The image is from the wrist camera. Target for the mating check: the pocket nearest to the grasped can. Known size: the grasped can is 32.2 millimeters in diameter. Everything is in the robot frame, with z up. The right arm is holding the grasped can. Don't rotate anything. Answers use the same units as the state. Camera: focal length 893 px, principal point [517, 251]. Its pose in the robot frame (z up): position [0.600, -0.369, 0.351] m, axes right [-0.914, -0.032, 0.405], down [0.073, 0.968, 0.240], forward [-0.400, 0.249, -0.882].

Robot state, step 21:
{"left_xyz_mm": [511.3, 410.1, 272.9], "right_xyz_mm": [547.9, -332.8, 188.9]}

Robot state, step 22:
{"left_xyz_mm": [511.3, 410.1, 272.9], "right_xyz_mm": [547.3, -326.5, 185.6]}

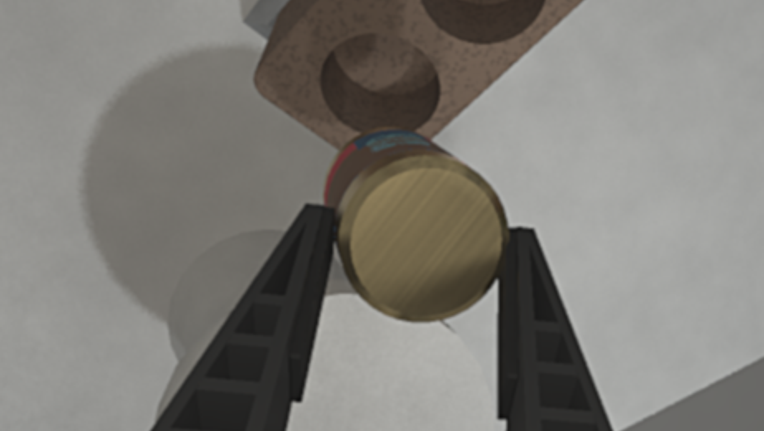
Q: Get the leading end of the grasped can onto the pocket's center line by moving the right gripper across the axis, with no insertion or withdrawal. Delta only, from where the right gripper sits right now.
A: [6.6, -0.8, -2.2]
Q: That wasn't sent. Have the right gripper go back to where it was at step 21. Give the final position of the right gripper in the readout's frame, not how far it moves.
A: [547.9, -332.8, 188.9]
